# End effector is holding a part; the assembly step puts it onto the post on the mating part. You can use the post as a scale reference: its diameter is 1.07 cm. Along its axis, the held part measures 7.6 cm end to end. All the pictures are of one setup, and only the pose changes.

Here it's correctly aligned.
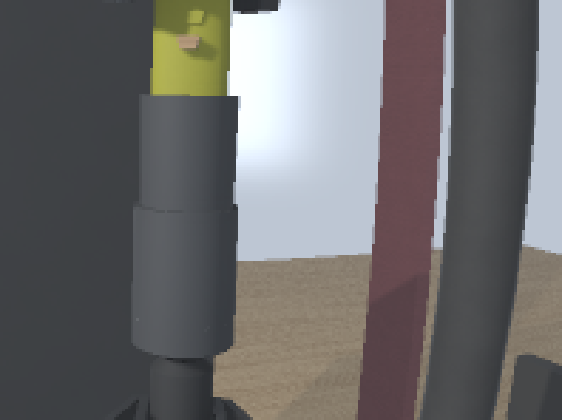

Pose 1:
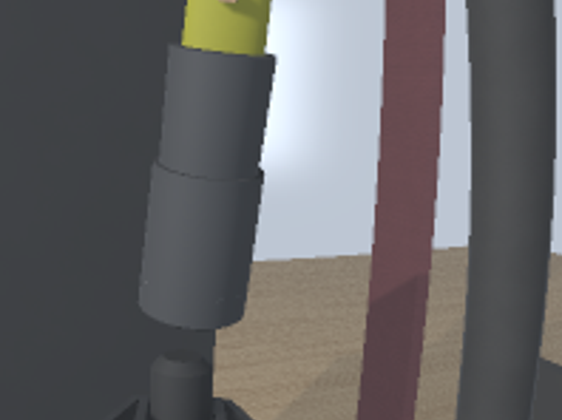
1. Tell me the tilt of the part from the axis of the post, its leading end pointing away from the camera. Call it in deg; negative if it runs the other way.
8
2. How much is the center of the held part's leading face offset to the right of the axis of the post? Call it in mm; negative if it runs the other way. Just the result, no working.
1.3
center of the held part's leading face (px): (191, 307)

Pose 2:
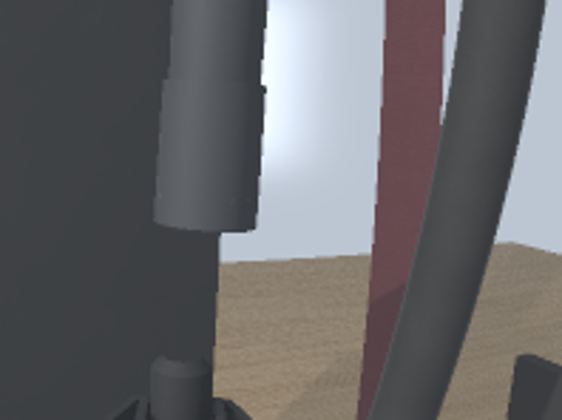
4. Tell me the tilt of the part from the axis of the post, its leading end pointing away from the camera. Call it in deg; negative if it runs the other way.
-2
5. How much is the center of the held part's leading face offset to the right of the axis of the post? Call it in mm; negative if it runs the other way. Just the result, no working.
3.2
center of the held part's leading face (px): (205, 225)

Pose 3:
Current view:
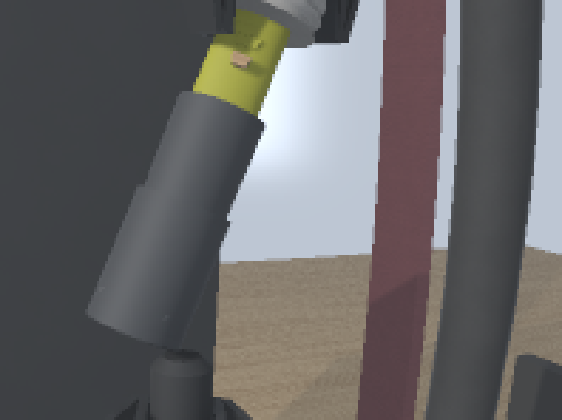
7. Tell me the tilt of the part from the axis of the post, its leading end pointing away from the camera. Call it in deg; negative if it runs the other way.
-13
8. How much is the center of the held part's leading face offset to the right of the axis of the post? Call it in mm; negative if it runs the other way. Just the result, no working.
-8.7
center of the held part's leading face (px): (132, 332)

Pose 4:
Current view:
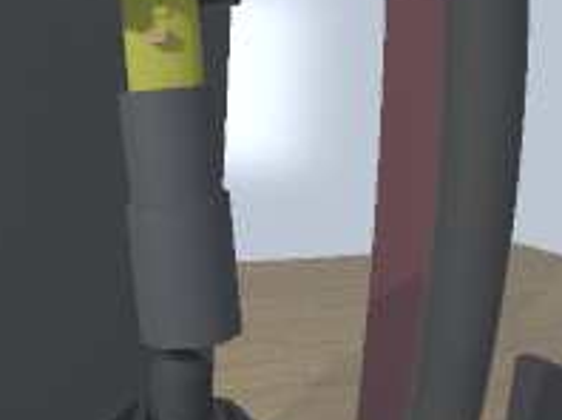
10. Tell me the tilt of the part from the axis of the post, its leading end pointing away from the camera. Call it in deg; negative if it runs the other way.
0
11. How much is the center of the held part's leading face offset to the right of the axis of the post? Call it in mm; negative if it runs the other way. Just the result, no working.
1.5
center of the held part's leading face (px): (191, 334)

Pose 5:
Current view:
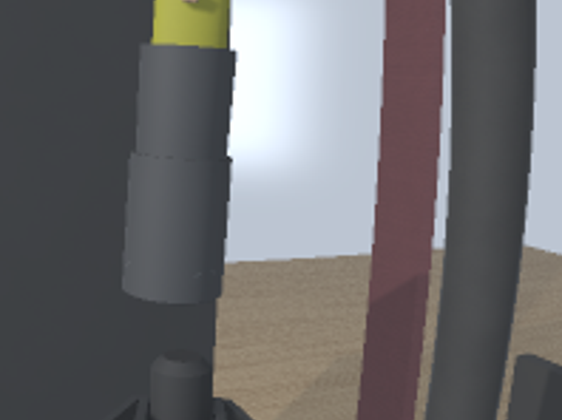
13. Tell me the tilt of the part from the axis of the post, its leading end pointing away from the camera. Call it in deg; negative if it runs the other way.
0
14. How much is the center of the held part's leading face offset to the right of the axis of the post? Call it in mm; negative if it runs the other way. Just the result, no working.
-2.1
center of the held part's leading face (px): (172, 291)

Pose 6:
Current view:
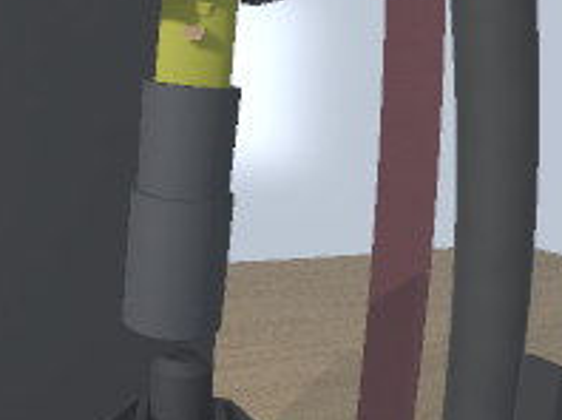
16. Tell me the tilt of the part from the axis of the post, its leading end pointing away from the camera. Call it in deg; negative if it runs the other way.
5
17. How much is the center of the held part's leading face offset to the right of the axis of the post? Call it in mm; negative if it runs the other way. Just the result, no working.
-2.0
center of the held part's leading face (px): (172, 322)

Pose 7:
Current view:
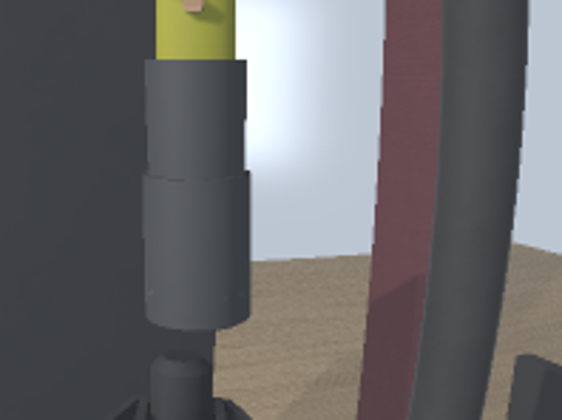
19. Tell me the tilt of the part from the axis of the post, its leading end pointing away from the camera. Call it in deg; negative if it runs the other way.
2
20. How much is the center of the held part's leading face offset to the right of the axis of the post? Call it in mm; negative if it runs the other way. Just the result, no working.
2.5
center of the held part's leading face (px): (198, 315)
